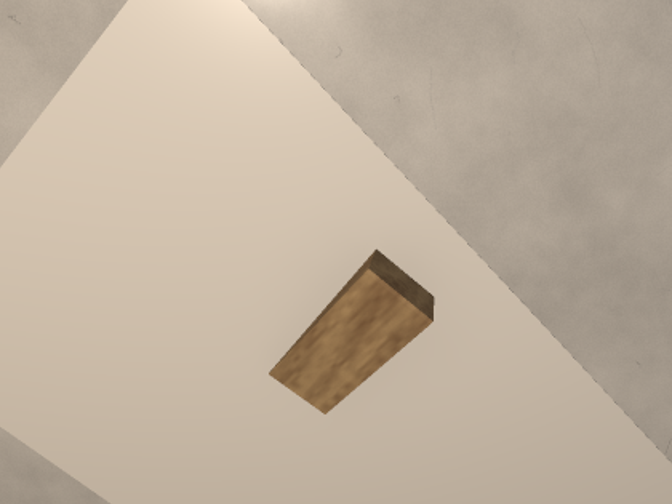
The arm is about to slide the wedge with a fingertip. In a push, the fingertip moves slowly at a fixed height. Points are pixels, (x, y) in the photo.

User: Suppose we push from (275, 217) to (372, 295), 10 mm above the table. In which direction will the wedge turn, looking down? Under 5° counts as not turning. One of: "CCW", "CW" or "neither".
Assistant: CW

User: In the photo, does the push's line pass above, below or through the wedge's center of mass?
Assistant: Above it

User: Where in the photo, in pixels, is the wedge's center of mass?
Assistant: (361, 327)

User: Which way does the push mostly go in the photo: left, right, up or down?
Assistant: right
